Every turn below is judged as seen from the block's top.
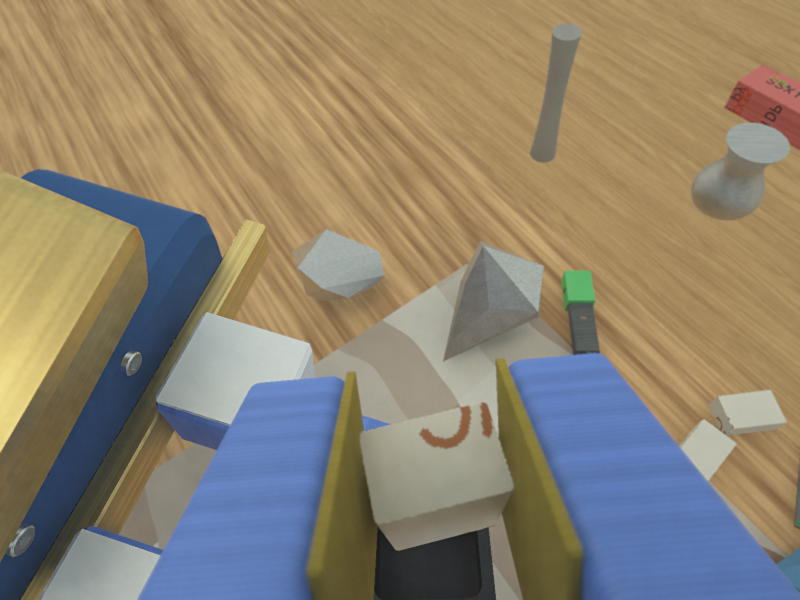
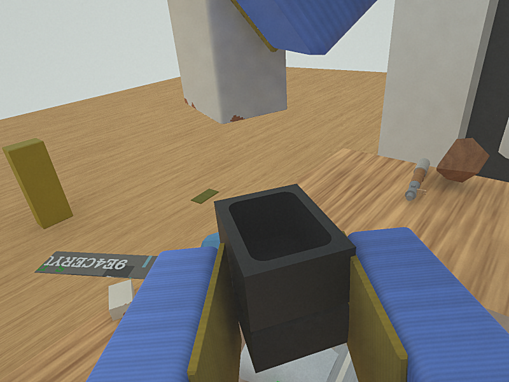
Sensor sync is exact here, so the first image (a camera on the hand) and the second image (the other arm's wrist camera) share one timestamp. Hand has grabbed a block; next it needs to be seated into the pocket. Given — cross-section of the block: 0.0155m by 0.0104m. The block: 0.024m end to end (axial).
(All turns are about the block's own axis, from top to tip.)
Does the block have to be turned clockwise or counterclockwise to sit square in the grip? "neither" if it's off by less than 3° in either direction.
clockwise
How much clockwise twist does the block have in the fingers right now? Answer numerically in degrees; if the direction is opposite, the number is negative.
-9.4
